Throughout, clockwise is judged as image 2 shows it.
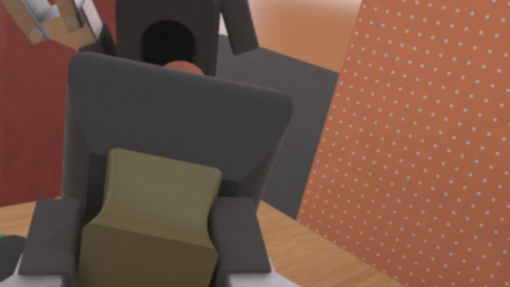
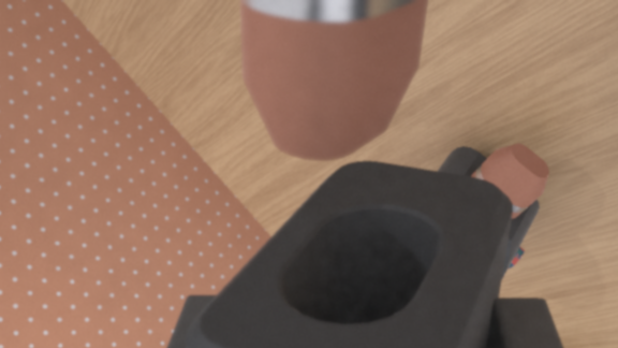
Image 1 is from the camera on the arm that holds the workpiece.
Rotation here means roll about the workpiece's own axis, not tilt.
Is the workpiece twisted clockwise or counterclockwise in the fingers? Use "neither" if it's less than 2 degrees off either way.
Clockwise
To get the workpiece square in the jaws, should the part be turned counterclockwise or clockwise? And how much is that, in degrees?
Counterclockwise, 8 degrees
